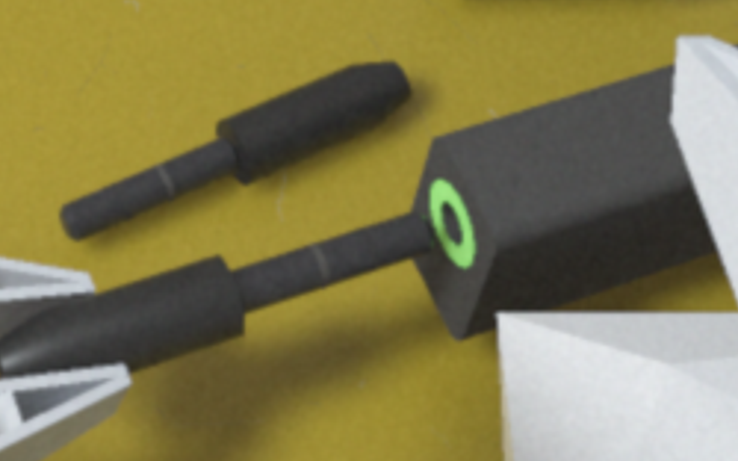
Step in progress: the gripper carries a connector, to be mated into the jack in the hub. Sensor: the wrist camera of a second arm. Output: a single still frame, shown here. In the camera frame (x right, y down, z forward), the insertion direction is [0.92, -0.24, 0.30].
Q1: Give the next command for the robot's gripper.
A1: It's lined up and straight, so guide it straight in.

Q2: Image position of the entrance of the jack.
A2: [451, 223]

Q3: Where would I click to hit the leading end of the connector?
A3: [426, 230]

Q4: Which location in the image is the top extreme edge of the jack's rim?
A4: [444, 200]

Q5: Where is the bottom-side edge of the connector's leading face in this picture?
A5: [431, 245]

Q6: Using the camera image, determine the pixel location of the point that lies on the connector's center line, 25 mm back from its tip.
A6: [263, 284]

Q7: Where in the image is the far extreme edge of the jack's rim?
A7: [443, 226]

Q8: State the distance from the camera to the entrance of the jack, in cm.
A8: 24.8 cm

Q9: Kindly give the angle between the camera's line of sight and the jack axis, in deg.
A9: 68

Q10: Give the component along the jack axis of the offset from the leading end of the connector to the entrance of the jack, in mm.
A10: 4.0

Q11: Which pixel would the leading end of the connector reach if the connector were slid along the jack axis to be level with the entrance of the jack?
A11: [451, 222]
